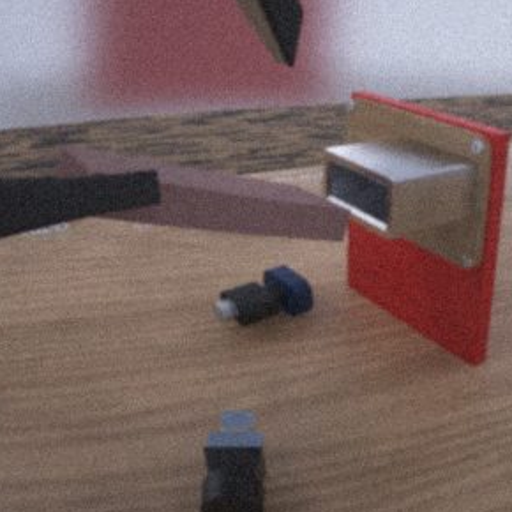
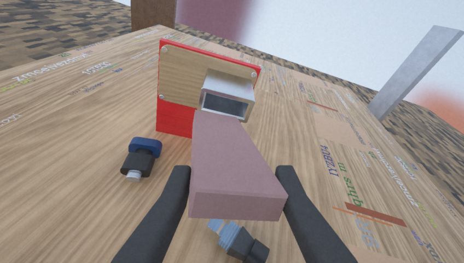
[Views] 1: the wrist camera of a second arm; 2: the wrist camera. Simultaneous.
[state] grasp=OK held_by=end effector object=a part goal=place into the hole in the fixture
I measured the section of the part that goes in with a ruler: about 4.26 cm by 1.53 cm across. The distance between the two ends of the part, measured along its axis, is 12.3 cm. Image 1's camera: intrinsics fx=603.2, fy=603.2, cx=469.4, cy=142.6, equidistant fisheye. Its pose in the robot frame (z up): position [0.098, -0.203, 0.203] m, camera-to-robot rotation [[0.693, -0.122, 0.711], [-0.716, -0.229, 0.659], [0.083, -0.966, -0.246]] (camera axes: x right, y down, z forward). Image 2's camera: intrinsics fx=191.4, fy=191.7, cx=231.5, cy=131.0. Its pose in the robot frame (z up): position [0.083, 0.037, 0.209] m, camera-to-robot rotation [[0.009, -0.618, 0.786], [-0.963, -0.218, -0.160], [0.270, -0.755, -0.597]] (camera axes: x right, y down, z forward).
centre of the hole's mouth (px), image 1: [354, 192]
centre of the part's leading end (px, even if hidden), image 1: [319, 212]
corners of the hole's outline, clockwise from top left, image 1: [328, 161], [384, 187], [383, 225], [328, 196]
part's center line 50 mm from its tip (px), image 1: [233, 201]
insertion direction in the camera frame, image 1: [0.69, -0.12, 0.71]
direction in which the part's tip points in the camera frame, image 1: [0.56, 0.17, 0.81]
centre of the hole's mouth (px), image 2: [225, 106]
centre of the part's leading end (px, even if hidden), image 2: [214, 120]
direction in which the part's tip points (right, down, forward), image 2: [-0.17, -0.36, 0.92]
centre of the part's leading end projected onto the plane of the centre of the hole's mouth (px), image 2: [215, 112]
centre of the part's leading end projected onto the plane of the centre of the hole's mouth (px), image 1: [344, 207]
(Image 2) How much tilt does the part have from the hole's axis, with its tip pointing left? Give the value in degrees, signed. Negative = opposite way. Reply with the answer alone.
8
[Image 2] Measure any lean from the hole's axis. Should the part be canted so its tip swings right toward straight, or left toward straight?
Right
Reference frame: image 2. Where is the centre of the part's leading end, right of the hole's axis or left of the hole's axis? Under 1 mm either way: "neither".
left
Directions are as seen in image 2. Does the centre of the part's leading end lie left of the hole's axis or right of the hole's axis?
left
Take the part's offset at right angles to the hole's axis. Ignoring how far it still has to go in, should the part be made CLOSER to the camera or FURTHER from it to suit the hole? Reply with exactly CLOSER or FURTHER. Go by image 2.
CLOSER
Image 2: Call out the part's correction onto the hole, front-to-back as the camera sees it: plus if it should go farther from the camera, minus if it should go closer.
-9 mm
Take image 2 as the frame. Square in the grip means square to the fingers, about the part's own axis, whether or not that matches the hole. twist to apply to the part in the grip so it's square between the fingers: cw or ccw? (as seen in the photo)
ccw
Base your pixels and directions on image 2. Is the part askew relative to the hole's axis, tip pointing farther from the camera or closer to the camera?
farther
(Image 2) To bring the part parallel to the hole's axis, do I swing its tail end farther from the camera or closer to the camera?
farther
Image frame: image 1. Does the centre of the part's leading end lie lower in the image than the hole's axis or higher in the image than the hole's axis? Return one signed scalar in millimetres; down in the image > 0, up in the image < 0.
6
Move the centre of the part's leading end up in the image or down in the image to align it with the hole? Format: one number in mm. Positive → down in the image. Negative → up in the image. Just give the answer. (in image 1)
-6
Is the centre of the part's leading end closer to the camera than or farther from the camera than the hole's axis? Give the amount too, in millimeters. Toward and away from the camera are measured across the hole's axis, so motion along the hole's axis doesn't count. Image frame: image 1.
farther, 12 mm
